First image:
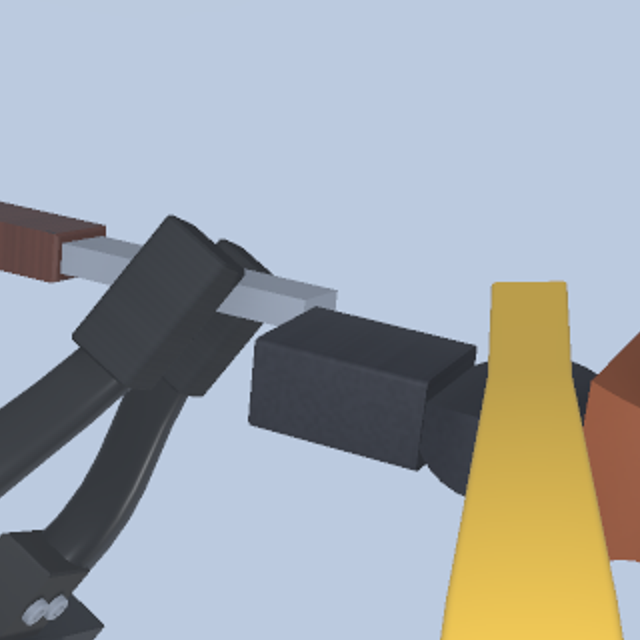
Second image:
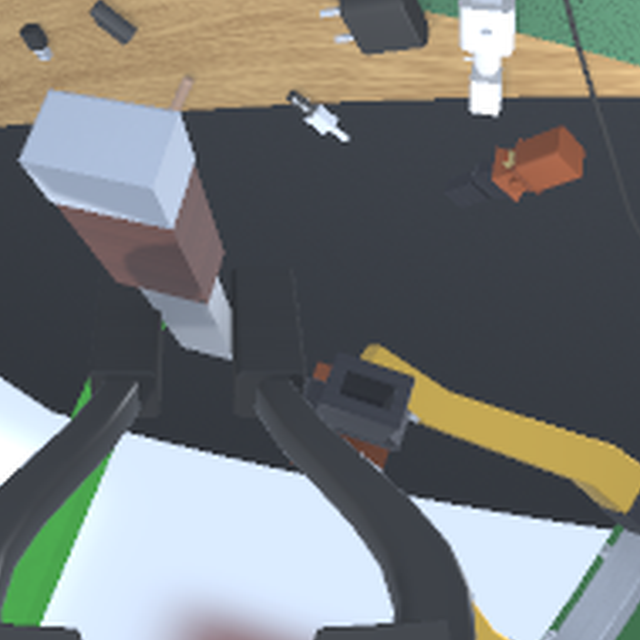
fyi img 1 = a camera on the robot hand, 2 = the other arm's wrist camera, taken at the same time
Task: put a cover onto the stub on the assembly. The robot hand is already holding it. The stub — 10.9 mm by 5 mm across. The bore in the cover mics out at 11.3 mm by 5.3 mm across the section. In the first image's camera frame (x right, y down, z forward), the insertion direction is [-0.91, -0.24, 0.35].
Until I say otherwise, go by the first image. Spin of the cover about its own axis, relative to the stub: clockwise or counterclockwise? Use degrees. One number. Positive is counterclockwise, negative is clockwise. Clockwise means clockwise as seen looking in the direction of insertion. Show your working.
Across its leading end, its midline runs from (278,406) to (286,320)
Matched to the stub, that would run from (276,407) to (288,319)
So it's rolled about 4° counterclockwise
Answer: +4

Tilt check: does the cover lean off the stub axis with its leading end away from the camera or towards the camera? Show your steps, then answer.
If it were straight, the cover would be seen about 64° from end-on
It's seen about 67° from end-on
Its back end leans 67 - 64 = 3° away from the camera, so its leading end points towards the camera
Answer: towards

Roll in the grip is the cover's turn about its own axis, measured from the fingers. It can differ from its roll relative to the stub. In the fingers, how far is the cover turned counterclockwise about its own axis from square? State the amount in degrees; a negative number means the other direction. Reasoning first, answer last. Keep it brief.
Across its leading end, its midline runs from (278,406) to (286,320)
Square in the fingers, that would run from (284,400) to (280,325)
So it's rolled about 17° clockwise
Answer: -17

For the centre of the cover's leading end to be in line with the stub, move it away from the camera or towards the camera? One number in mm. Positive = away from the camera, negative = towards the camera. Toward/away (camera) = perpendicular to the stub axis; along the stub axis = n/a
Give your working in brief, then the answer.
The first image: leading end at (282,363), stub at (319,310)
The second image: leading end at (368,390), stub at (211,342)
Let g be the gap along the axis, d the offset away from the first image's camera, and s the offset downward in the first image
s ≈ 8.7 mm
In the first image it looks -3.3 mm out along the axis: 0.9 g + 0.43 d - 0.01 s = -3.3
In the second image it looks 23.7 mm across the axis (right is positive): -0.88 d - 0.48 s = 23.7
Solving: g = 11.6 mm, d = -31.7 mm
Answer: +31.7
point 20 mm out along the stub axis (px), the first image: (436,338)
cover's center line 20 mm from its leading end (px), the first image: (420,399)
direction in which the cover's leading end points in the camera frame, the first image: [-0.92, -0.25, 0.30]
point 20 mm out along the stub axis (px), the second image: (223,362)
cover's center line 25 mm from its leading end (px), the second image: (356,409)
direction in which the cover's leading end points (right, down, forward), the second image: [-0.10, -0.36, -0.93]
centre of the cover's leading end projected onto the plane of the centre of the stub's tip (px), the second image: (372,380)
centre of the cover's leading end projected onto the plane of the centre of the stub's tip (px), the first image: (207,344)

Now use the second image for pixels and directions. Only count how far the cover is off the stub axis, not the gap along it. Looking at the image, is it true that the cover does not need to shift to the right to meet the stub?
Yes

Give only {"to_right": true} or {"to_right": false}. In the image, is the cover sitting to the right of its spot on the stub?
{"to_right": true}
